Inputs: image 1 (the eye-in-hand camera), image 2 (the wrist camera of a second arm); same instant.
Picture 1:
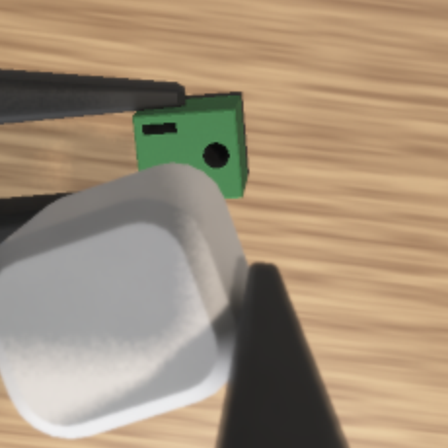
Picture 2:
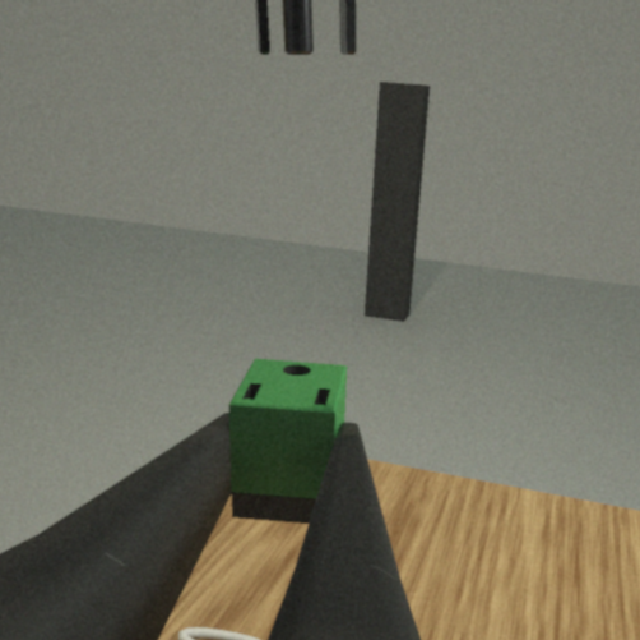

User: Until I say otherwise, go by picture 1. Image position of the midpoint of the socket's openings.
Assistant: (187, 157)
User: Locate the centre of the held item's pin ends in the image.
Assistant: (160, 235)
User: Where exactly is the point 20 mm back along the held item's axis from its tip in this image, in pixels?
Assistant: (140, 266)
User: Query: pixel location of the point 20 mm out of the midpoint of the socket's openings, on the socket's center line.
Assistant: (175, 179)
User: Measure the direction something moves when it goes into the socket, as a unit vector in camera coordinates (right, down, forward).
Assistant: [0.05, -0.23, 0.97]
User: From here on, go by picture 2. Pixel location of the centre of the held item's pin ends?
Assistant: (303, 54)
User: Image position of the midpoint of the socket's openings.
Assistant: (291, 382)
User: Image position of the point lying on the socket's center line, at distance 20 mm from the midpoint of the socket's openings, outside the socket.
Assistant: (293, 277)
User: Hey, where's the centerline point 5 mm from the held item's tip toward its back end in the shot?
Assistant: (301, 19)
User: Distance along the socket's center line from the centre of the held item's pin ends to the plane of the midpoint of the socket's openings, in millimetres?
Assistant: 55.6 mm
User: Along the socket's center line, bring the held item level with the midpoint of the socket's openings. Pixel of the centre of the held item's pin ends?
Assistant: (298, 379)
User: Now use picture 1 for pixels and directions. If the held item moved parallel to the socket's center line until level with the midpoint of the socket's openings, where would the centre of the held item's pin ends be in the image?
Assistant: (196, 161)
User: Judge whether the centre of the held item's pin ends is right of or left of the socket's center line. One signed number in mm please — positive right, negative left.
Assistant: 1.8
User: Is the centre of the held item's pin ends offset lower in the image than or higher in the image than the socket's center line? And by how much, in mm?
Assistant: lower, 0.8 mm
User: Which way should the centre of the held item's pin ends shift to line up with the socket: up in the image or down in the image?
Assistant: up
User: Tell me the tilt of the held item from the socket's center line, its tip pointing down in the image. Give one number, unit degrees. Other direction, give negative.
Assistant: 3
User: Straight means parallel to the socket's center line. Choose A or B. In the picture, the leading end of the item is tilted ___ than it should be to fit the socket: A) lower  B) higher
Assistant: A
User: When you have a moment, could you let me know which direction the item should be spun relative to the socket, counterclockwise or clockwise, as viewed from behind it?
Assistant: Clockwise
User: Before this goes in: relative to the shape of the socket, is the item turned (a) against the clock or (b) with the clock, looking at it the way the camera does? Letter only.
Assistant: a
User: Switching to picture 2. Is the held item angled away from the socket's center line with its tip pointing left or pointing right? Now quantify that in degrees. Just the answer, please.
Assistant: right, 3°
